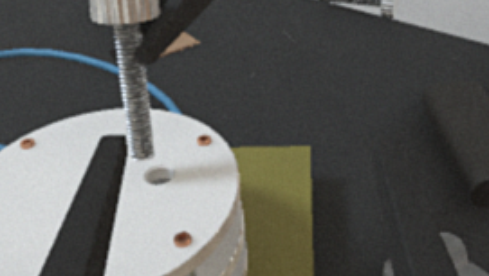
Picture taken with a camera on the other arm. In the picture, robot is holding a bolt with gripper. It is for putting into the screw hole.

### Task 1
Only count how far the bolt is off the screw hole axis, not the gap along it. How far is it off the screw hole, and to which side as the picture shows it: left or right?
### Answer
5 mm to the left

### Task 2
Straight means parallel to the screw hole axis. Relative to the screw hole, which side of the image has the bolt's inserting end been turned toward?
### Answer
Left

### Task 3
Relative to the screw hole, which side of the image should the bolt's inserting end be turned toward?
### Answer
Right

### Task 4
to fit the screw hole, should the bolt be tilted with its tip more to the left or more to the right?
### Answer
right

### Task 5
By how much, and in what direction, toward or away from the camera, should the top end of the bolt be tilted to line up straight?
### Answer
11° toward the camera

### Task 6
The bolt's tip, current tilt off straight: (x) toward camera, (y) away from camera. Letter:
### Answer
x
